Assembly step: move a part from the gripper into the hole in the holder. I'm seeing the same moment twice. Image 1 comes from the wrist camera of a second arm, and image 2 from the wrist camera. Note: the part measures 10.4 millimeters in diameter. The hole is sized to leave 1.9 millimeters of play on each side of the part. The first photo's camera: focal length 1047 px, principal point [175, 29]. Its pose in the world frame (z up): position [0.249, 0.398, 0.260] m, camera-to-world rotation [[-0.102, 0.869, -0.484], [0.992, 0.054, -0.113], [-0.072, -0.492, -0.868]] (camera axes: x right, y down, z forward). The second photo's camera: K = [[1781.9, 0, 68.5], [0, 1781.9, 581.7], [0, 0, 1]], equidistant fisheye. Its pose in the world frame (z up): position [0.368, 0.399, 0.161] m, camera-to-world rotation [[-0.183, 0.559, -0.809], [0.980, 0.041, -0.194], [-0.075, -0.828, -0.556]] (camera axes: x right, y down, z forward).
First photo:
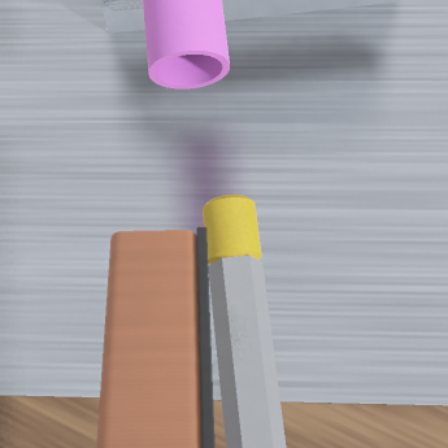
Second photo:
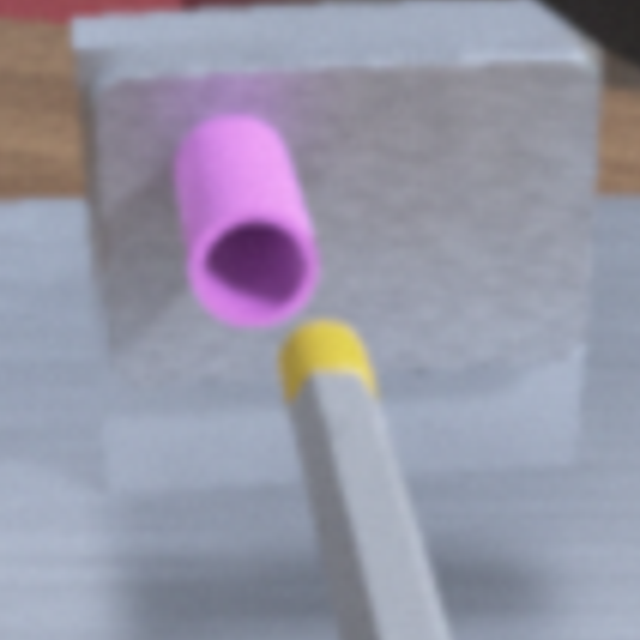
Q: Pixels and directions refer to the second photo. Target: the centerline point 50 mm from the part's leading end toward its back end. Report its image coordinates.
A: [383, 592]

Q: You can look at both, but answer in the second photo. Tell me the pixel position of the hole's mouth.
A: [254, 269]

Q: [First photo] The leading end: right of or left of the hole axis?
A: Right

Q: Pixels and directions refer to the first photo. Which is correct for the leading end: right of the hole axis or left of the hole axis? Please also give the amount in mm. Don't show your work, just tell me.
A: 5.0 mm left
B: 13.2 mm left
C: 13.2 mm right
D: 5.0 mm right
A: D

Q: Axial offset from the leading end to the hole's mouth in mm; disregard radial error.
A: 31.0 mm

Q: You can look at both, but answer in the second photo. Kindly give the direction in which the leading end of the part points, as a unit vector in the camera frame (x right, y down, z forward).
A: [0.00, -0.56, 0.83]

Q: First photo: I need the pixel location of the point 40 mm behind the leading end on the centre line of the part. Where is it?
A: [252, 415]

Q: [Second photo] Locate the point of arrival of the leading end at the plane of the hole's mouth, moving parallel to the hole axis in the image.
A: [291, 254]

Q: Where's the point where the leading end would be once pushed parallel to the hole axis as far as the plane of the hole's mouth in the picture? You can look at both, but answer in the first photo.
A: [212, 63]

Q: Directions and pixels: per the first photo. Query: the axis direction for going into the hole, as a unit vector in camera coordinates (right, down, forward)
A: [-0.08, -0.86, 0.50]

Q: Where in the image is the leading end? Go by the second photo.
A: [319, 356]

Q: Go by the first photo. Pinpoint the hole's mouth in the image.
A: [189, 70]

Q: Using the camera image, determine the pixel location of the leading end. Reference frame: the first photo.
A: [228, 202]

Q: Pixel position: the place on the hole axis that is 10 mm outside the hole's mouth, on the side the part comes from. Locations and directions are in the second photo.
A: [261, 300]

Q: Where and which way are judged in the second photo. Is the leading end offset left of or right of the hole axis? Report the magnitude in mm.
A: Right, 5.3 mm

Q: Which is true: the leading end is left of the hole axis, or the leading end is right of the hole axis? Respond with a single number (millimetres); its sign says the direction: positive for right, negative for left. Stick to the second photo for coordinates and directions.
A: 5.3
